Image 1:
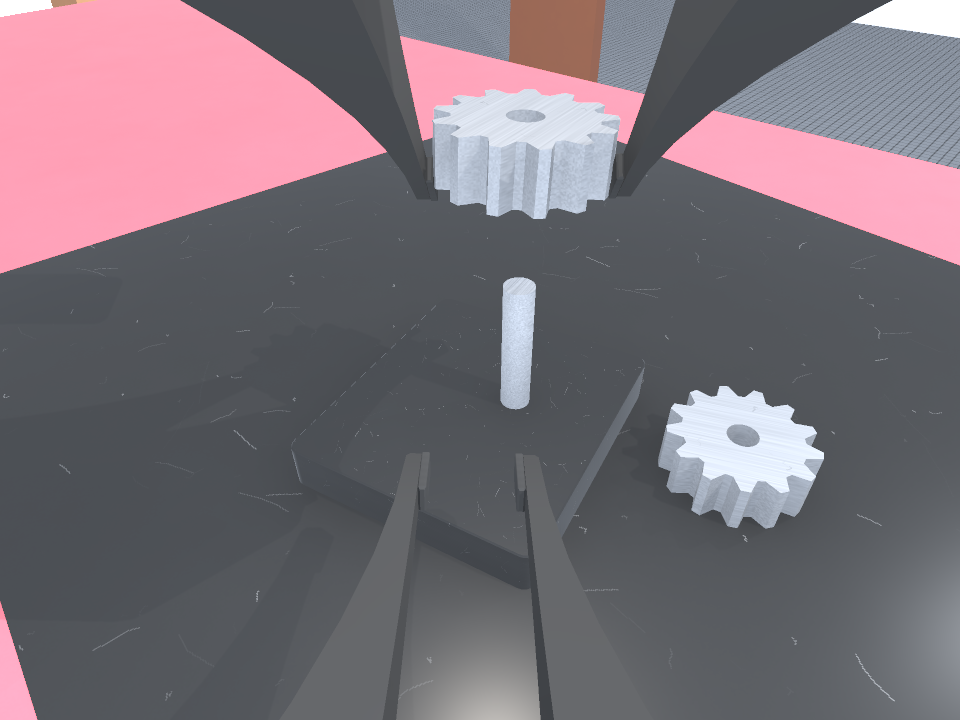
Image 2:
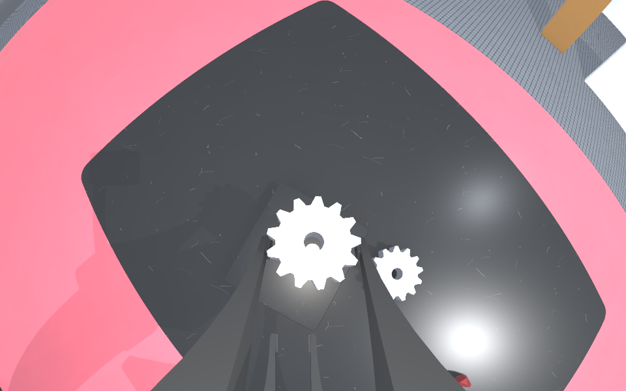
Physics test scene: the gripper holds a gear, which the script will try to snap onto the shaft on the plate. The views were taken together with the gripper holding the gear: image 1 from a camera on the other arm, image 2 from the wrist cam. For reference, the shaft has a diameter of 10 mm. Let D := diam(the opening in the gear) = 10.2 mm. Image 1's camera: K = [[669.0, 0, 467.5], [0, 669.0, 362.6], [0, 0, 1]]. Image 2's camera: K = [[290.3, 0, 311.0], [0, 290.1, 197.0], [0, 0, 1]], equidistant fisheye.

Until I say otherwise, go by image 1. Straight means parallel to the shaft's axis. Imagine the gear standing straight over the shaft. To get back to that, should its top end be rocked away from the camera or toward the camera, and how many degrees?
Toward the camera, 2 degrees.
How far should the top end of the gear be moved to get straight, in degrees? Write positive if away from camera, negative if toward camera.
-2°
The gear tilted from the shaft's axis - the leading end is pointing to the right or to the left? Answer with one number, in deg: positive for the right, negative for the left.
-2
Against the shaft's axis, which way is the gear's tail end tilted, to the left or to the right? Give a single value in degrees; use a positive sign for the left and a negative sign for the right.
-2
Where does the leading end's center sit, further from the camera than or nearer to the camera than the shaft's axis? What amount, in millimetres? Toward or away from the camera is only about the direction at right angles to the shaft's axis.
Further, 0.1 mm
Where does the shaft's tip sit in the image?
[519, 286]
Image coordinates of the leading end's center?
[521, 179]
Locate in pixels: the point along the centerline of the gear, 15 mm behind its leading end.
[525, 123]
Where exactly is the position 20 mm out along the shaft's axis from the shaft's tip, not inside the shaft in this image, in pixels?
[521, 226]
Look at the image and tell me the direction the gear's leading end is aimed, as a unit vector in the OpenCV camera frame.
[-0.02, 0.79, 0.61]
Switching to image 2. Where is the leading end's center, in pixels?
[312, 246]
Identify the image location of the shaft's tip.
[312, 250]
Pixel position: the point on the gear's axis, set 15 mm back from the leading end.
[313, 242]
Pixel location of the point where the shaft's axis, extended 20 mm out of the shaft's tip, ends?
[312, 248]
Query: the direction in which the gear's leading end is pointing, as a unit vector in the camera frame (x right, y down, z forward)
[-0.05, 0.28, 0.96]
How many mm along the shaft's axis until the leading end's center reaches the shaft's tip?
34.0 mm
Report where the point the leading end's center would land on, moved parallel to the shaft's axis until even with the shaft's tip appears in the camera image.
[311, 250]
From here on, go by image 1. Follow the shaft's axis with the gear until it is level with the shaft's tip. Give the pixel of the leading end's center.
[517, 285]
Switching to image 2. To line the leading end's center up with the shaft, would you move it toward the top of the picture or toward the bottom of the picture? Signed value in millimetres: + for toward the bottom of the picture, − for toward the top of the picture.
0.2
